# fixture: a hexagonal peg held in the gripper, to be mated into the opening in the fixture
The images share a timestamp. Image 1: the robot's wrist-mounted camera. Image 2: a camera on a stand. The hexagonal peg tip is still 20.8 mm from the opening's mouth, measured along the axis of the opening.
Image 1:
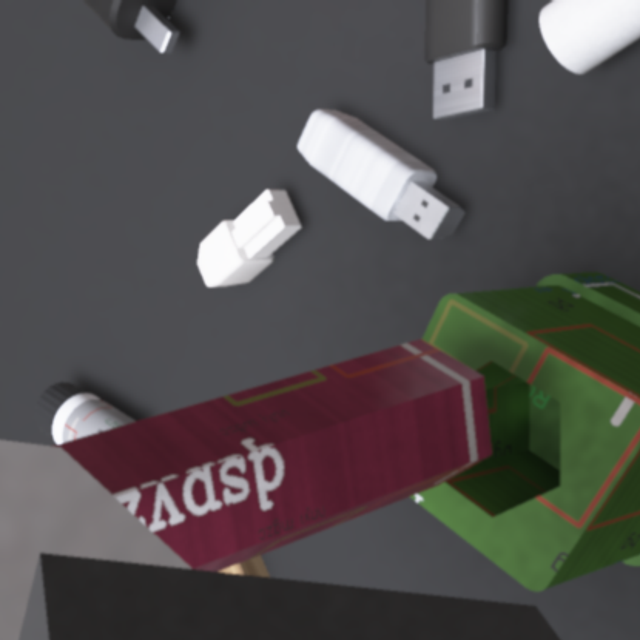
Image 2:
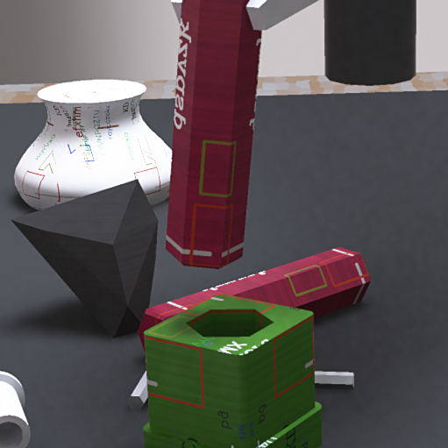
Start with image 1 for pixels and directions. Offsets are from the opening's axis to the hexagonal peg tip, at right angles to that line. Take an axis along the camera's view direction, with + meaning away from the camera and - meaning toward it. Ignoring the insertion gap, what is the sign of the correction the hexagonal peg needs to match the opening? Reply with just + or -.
+
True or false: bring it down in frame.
True
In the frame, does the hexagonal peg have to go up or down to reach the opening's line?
It has to go down in the frame.
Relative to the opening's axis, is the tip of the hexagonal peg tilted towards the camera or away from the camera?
Towards
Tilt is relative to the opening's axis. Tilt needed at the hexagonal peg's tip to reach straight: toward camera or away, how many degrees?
Away, 5°
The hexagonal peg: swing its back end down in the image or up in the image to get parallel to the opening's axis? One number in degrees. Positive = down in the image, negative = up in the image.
-6
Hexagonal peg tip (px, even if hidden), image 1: [435, 411]
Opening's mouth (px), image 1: [491, 440]
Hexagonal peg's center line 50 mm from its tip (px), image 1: [186, 496]
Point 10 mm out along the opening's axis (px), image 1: [456, 447]
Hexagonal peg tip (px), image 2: [203, 256]
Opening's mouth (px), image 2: [229, 322]
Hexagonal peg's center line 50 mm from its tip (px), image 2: [215, 102]
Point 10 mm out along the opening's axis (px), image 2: [228, 292]
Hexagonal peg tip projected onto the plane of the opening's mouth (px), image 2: [206, 318]
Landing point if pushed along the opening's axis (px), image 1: [512, 397]
